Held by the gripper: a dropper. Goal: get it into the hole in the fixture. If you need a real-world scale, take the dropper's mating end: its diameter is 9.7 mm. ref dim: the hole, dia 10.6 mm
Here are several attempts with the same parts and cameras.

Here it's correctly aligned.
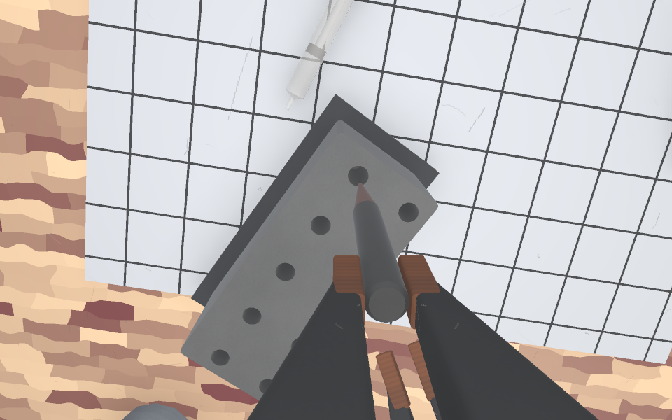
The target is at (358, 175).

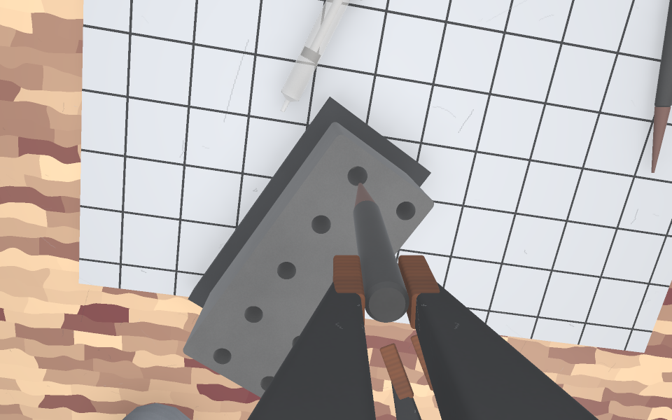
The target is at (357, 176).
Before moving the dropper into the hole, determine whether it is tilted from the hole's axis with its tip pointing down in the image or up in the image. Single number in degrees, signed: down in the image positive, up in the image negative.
0
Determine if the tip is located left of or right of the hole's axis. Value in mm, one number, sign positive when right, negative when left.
-1.3
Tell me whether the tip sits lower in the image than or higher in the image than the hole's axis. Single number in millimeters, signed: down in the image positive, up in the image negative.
-1.7

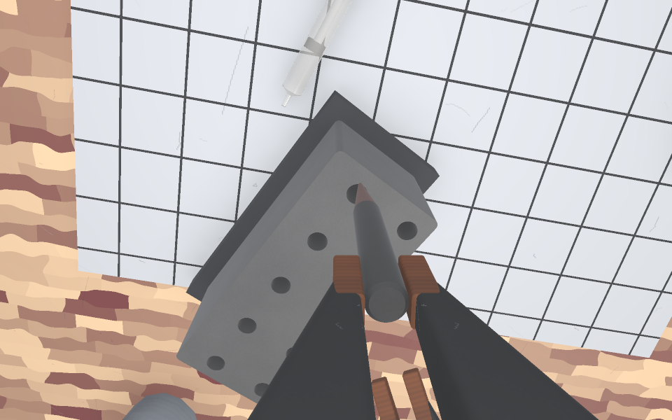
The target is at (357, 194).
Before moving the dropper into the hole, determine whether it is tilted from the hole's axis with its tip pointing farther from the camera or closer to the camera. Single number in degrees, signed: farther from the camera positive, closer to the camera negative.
+6
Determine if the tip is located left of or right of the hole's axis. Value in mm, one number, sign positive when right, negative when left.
+2.2
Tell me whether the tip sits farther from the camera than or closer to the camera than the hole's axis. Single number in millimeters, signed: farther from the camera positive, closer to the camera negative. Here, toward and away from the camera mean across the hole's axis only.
-8.3

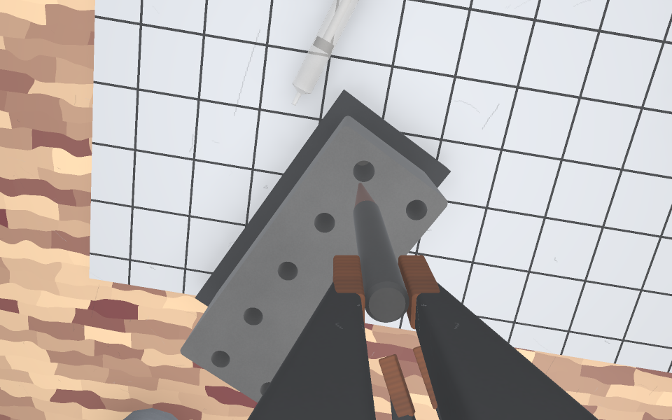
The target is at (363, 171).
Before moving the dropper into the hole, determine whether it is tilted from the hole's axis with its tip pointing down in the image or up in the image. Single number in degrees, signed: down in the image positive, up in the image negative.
-1
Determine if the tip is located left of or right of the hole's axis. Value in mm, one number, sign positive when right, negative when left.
-1.9
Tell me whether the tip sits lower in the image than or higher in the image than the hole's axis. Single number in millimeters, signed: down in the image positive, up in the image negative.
+4.4

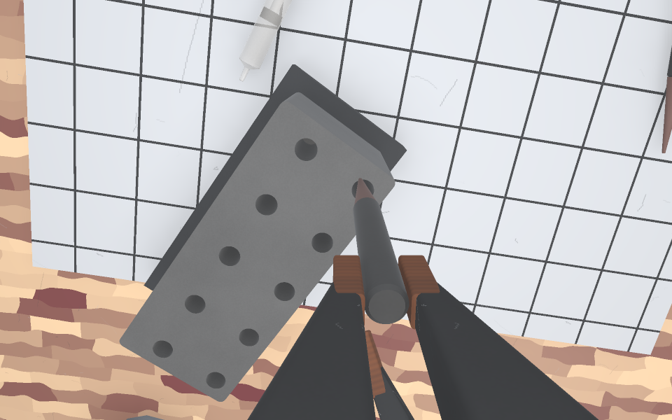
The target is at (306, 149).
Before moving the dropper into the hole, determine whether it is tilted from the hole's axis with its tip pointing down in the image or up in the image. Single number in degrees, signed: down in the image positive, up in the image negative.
0
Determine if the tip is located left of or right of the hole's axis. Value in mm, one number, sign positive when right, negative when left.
+25.3
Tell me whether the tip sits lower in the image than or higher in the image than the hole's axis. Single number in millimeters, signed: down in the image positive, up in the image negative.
+14.1
